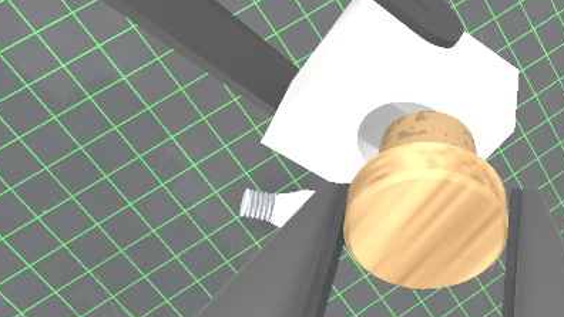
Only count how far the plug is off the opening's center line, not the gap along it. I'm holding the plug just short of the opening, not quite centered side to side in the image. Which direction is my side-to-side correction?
Leftward.

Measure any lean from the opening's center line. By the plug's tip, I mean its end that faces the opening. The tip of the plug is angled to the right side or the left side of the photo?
It is angled to the left side.

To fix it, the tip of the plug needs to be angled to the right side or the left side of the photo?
It needs to be angled to the right side.
